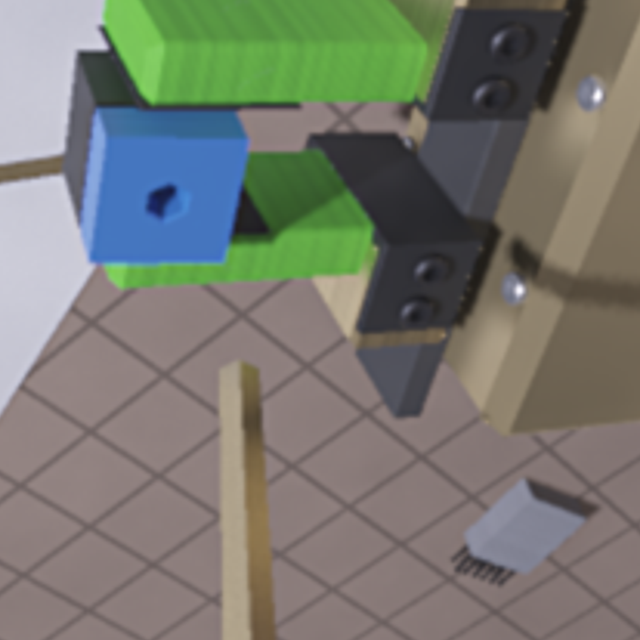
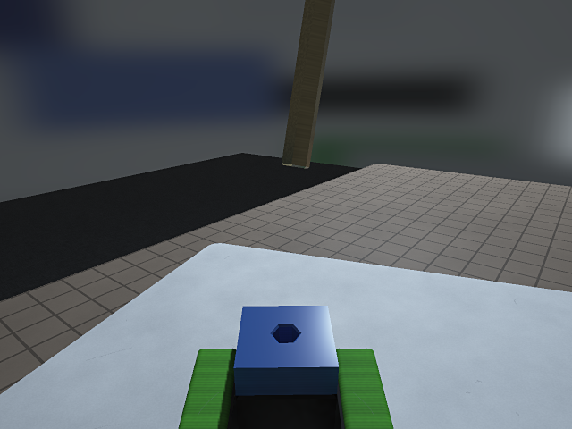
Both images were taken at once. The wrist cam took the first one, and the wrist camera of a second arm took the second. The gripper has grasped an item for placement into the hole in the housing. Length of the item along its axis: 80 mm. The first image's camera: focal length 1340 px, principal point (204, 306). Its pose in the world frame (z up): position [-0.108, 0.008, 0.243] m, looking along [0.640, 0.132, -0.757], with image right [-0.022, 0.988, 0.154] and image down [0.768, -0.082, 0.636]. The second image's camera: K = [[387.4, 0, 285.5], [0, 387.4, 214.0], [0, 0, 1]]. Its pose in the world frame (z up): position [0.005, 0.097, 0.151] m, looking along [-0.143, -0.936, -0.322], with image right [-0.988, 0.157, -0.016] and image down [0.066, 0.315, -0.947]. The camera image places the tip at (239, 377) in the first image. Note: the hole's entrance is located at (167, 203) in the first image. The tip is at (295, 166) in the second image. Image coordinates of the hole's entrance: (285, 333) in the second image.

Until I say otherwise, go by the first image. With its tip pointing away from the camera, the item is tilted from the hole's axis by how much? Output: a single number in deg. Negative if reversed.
15
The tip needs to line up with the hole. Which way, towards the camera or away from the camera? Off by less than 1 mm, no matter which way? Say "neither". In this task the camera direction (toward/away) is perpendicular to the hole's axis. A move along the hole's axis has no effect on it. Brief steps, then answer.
The first image: tip at (239, 377), hole at (167, 203)
The second image: tip at (295, 166), hole at (285, 333)
Let g be the gap along the axis, d the offset away from the first image's camera, and s the offset to the right in the first image
s ≈ 0.6 mm
In the first image it looks 20.7 mm out along the axis: 0.61 g + 0.8 d = 20.7
In the second image it looks 27.7 mm out along the axis: 0.76 g - 0.29 d - 0.58 s = 27.7
Solving: g = 36.2 mm, d = -1.8 mm
Answer: away
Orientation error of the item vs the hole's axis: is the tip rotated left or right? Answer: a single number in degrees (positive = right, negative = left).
10
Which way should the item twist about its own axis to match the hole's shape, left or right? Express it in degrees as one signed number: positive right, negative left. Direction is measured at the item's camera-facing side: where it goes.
11
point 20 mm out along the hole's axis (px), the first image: (203, 297)
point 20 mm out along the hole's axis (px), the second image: (285, 249)
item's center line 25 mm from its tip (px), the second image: (318, 16)
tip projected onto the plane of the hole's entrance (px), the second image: (293, 332)
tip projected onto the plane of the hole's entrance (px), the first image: (168, 192)
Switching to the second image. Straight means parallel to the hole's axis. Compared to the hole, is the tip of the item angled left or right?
Left.
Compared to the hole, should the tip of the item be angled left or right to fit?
Right.
